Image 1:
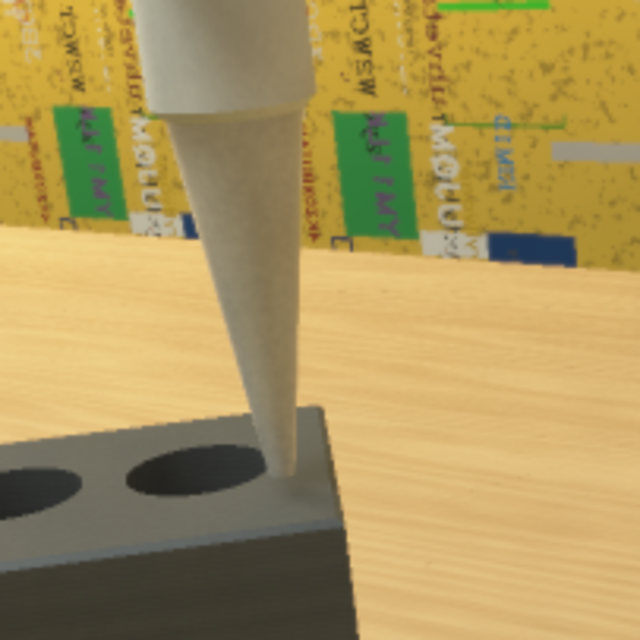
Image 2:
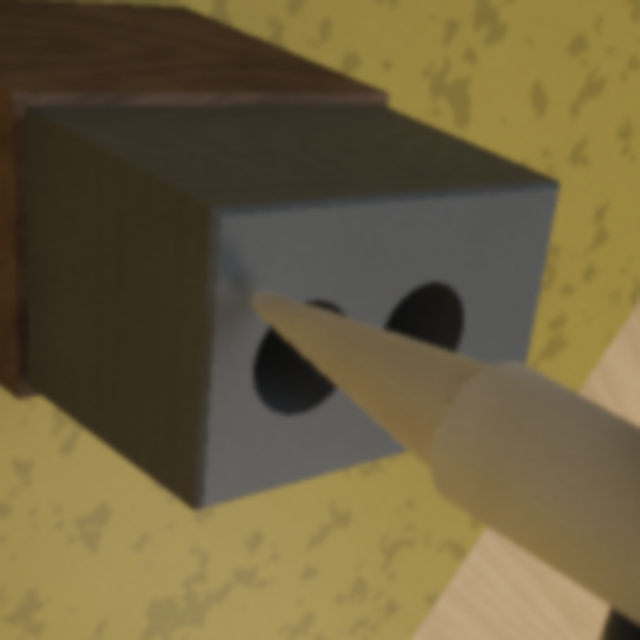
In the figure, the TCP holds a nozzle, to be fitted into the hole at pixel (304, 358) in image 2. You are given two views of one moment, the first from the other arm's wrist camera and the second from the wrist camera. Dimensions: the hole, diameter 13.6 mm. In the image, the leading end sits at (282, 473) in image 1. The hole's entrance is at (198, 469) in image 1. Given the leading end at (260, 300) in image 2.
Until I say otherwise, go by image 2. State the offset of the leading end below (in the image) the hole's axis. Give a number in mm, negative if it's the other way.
-2.9

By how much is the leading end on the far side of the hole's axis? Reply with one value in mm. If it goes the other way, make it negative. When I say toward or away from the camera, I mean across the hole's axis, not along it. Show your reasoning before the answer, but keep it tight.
Image 2: leading end at (260, 300), hole at (304, 358)
Image 1: leading end at (282, 473), hole at (198, 469)
Let g be the gap along the axis, d the offset away from image 2's camera, and s the offset downward in image 2
s ≈ -2.9 mm
In image 2 it looks -6.7 mm out along the axis: 0.71 g + 0.7 d + 0.01 s = -6.7
In image 1 it looks 7.2 mm across the axis (right is positive): -0.81 d + 0.59 s = 7.2
Solving: g = 1.5 mm, d = -11.0 mm
Final answer: -11.0
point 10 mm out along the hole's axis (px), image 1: (183, 367)
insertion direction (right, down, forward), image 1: [0.08, 0.94, 0.34]
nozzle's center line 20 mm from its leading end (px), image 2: (391, 377)
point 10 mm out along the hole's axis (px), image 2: (364, 394)
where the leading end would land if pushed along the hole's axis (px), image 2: (250, 294)
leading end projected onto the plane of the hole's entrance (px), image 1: (284, 489)

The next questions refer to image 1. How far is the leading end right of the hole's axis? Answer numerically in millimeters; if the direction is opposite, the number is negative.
7.4

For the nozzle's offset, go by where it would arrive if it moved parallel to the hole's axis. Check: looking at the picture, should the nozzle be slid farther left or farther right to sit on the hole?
Farther left
